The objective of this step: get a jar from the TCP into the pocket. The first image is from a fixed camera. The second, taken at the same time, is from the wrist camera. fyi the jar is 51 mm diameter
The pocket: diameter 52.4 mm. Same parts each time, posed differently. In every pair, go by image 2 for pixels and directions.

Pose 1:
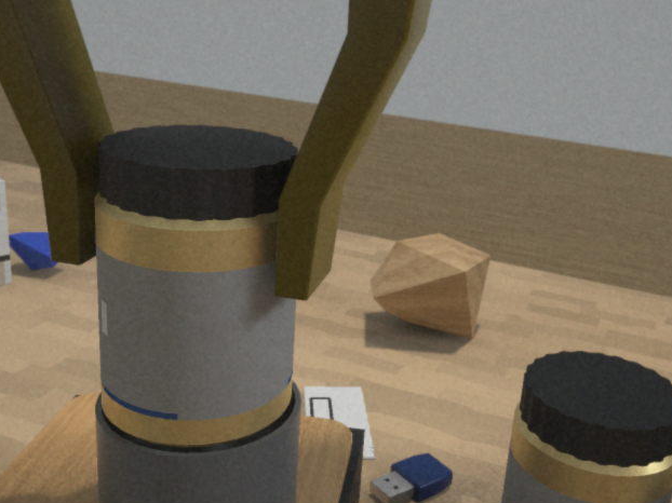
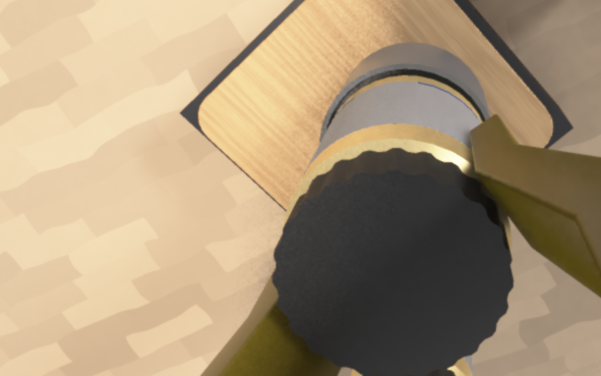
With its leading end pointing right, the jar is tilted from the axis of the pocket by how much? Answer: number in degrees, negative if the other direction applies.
0
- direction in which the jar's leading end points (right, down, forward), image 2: [-0.01, -0.35, 0.94]
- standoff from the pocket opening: 0.3 mm

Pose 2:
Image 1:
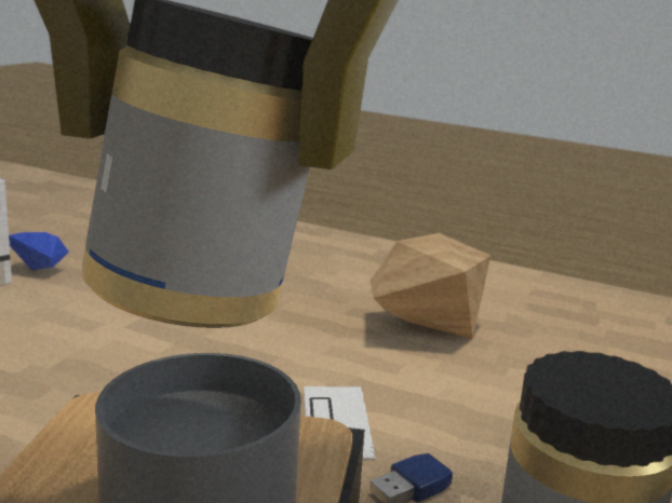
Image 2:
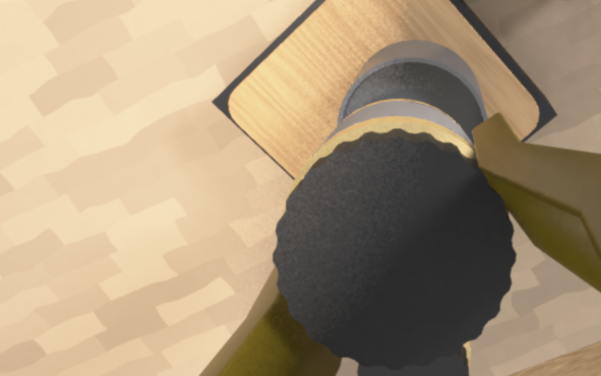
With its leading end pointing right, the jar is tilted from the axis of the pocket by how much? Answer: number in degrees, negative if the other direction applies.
-2
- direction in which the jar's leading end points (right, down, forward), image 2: [-0.06, -0.17, 0.98]
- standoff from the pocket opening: 32.5 mm
